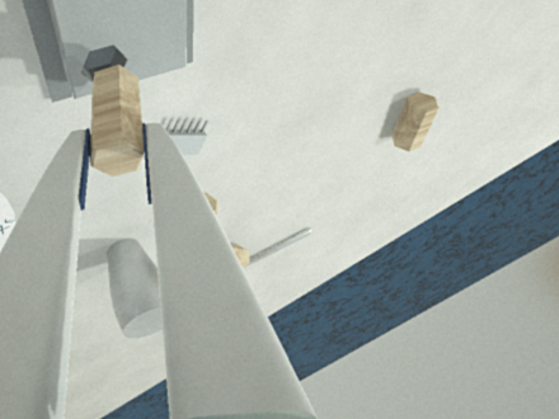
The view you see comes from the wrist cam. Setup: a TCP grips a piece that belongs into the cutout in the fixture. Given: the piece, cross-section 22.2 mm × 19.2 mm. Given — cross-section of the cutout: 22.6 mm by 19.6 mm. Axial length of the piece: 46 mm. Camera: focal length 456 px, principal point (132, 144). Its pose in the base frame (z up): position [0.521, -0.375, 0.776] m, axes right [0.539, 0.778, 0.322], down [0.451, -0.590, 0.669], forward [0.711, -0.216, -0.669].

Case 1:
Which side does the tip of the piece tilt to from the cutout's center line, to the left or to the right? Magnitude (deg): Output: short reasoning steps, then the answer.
Tip at (114, 82)
30 mm back along its center line: (116, 130)
If it were straight, that would be at (136, 125)
The difference has a component of 20.7 px to the left
At about 2.48 px/mm, that's 20.7 / 2.48 = 8.3 mm
Its tail end leans asin(8.3 / 30) = 16° that way, so its tip points to the right
=> Right, 16°
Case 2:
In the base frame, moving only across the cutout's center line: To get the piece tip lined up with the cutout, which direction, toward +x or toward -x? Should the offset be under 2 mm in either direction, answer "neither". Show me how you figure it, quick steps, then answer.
Move to the right ≈ -0.6 mm, along [0.26, 0.97, 0.00]
Move away from the viewer ≈ -2.9 mm, along [0.97, -0.26, 0.00]
x: -0.6 × 0.26 + -2.9 × 0.97 = -3.0 mm
=> -x
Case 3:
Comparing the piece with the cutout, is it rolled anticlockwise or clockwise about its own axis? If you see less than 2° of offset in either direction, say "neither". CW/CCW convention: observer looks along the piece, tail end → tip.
Anticlockwise
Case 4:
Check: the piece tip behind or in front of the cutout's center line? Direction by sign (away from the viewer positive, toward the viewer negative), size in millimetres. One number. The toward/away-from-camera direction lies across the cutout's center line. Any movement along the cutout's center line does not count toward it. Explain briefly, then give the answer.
Tip at (114, 82), cutout at (104, 65)
Gap along the axis ≈ 10.6 mm
Pushed straight in, it lands at (108, 69)
Its miss has a component of 5.0 px away from the viewer
Scale that way ≈ 1.74 px/mm
Offset = 5.0 / 1.74 = 2.9 mm
=> 2.9
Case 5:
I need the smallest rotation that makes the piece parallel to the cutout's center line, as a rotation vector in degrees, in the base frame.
[-15, 8, 0]
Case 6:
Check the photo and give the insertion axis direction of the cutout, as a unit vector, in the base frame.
[0.00, 0.00, -1.00]
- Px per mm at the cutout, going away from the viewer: 1.8
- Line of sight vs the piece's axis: 39°
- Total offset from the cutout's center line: 2.9 mm
